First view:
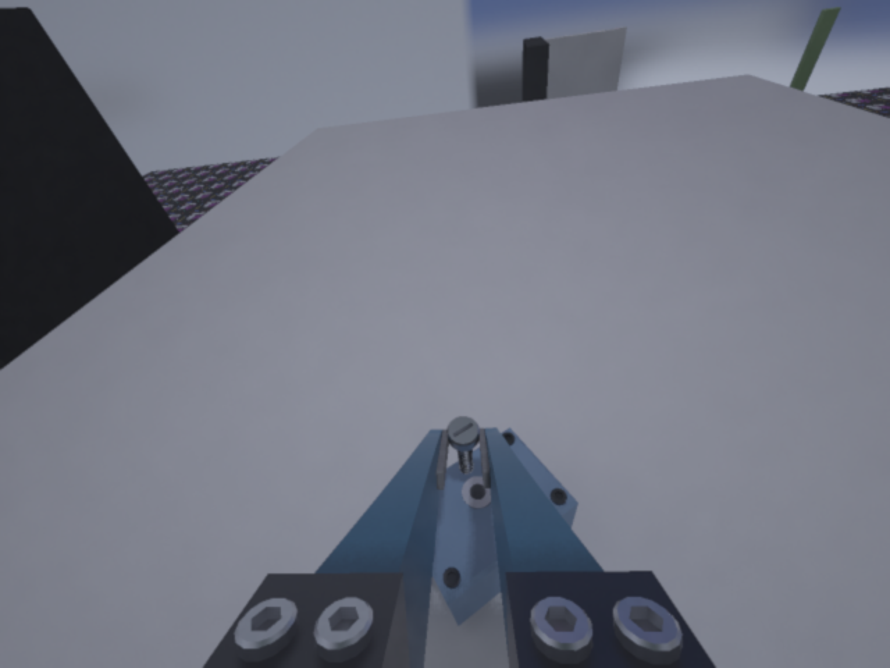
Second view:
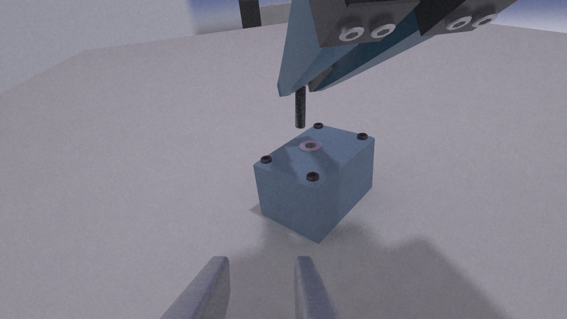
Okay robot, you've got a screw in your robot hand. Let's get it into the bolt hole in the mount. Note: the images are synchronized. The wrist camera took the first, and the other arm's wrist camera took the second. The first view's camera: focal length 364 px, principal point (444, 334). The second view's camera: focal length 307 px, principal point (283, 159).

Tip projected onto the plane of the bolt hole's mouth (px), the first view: (468, 479)
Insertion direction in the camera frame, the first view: [0.13, 0.73, 0.67]
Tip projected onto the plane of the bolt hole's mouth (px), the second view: (301, 143)
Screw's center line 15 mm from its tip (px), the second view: (300, 102)
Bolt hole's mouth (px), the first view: (477, 491)
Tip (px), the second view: (300, 126)
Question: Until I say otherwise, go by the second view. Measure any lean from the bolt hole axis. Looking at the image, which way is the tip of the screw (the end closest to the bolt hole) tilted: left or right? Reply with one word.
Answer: left
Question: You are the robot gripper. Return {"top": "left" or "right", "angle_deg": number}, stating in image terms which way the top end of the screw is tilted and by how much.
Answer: {"top": "right", "angle_deg": 4.2}
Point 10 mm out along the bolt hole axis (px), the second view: (309, 129)
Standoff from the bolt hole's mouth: 11 mm
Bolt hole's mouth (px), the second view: (310, 145)
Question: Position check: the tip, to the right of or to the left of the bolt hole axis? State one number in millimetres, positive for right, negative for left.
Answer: -5
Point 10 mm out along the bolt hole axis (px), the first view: (476, 480)
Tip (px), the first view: (466, 467)
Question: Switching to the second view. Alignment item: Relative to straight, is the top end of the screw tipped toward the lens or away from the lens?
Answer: The top end is tipped 3.1° toward the lens.
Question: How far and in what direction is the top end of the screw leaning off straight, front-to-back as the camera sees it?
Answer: 3.1° toward the camera
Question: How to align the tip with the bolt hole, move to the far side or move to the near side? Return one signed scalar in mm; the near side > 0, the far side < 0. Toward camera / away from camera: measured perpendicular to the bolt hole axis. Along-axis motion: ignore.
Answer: 4
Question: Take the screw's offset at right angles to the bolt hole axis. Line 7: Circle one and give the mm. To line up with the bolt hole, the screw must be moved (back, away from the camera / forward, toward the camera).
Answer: Forward, toward the camera, 4 mm
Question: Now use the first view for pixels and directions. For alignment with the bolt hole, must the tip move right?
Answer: Yes
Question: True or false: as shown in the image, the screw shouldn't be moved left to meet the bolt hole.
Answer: True
